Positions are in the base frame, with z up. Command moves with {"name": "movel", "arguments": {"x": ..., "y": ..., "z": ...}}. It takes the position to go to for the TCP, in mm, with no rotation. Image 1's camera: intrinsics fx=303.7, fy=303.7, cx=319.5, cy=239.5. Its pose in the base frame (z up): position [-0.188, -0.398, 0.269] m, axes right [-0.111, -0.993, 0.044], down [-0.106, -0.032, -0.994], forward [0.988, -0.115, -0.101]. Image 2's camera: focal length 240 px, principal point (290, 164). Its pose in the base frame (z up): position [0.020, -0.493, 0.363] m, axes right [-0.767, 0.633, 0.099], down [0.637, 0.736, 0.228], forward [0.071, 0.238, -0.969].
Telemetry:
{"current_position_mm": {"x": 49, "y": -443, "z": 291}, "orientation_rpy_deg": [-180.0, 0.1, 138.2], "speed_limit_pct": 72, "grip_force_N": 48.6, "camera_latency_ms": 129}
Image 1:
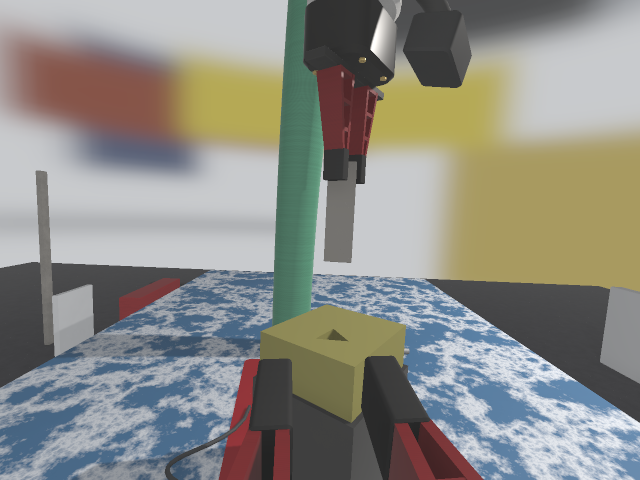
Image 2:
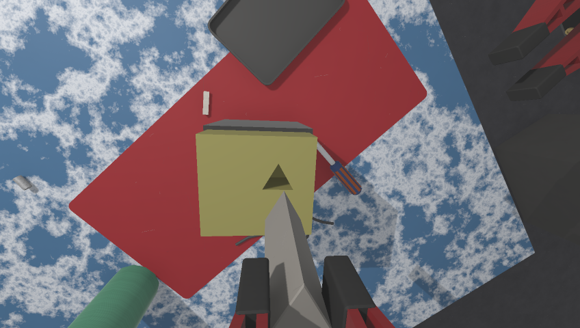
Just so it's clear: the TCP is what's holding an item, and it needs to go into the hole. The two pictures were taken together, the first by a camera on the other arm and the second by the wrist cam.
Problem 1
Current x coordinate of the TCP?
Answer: 49 mm

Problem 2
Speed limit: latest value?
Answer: 72%

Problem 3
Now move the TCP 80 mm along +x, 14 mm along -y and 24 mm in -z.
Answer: {"name": "movel", "arguments": {"x": 129, "y": -457, "z": 267}}
